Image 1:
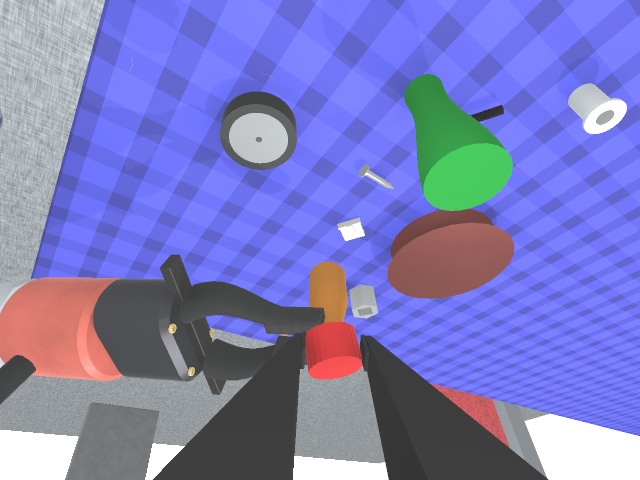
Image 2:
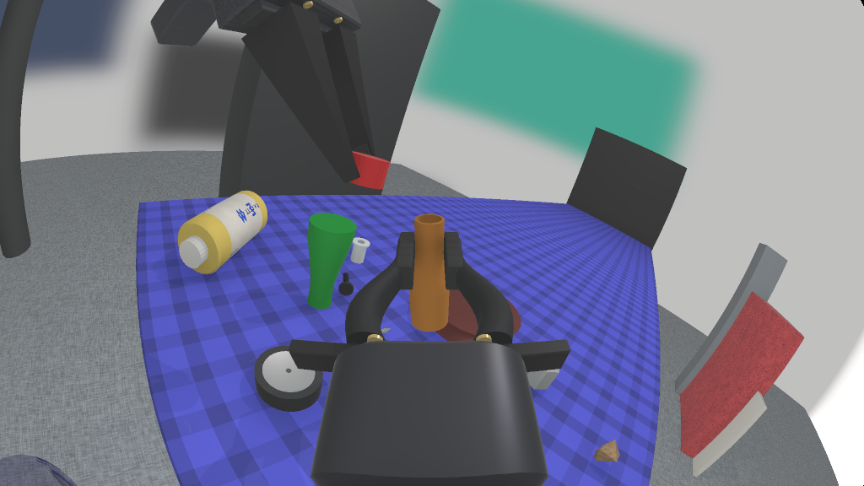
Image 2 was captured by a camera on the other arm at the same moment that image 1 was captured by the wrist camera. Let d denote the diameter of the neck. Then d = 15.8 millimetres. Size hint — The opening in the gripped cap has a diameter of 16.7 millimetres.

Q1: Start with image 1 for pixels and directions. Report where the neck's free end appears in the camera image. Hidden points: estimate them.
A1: (329, 356)
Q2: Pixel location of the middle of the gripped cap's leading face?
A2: (329, 334)
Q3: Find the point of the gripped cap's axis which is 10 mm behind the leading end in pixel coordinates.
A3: (333, 357)
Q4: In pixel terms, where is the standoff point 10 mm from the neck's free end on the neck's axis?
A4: (329, 372)
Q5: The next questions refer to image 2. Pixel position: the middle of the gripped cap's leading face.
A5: (362, 182)
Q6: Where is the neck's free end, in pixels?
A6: (429, 218)
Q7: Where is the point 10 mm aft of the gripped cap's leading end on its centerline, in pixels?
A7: (368, 164)
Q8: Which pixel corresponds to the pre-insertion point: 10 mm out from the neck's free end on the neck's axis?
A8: (429, 200)
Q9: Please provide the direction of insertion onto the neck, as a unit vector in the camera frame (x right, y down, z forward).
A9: [0.00, 0.91, 0.42]
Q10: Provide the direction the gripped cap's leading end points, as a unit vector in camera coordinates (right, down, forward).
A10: [-0.31, 0.91, 0.27]
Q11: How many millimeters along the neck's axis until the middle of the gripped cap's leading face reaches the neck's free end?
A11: 19.0 mm
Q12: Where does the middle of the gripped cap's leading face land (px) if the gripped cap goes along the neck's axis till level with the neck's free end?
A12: (365, 217)
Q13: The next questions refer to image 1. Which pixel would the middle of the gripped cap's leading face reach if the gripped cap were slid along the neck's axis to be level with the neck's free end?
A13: (328, 303)
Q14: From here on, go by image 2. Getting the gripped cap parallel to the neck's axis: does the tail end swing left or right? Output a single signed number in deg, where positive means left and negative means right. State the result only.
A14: 19
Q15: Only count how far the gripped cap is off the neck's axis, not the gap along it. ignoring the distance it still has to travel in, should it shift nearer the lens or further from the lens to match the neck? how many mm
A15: nearer the lens, 6.9 mm
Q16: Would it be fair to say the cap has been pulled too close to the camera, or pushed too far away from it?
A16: pushed
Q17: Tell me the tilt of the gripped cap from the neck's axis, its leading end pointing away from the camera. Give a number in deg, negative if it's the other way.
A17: -6
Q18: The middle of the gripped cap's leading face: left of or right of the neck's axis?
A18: Left
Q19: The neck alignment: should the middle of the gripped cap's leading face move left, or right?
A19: Right
